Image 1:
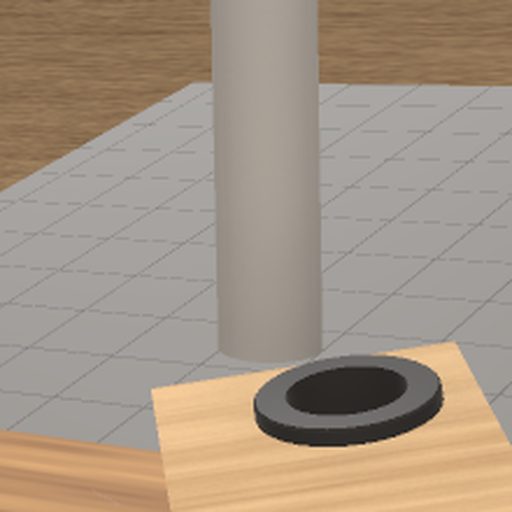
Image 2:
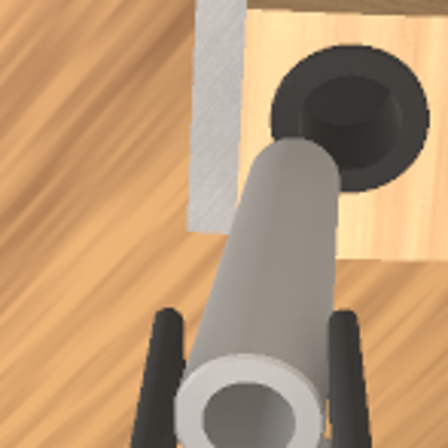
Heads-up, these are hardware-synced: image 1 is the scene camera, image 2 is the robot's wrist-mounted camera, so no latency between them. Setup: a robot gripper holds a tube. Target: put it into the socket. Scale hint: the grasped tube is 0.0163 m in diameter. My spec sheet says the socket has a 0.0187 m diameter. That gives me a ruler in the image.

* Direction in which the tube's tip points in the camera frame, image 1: [0.03, 0.99, 0.12]
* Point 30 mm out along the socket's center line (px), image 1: (317, 203)
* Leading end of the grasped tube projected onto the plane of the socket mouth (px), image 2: (293, 170)
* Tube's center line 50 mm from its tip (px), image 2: (276, 277)
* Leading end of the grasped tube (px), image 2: (293, 181)

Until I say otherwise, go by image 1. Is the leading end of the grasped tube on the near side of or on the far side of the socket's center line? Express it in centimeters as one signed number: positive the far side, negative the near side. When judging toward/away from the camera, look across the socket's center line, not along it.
0.89
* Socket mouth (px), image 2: (350, 123)
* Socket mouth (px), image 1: (346, 390)
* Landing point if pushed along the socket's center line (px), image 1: (274, 377)

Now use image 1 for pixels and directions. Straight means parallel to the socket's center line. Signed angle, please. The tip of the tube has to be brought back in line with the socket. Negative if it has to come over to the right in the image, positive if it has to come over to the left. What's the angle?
-7.6°
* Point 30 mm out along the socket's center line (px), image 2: (359, 191)

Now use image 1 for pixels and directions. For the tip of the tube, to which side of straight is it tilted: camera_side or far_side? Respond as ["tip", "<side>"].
["tip", "camera_side"]
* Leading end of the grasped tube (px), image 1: (270, 347)
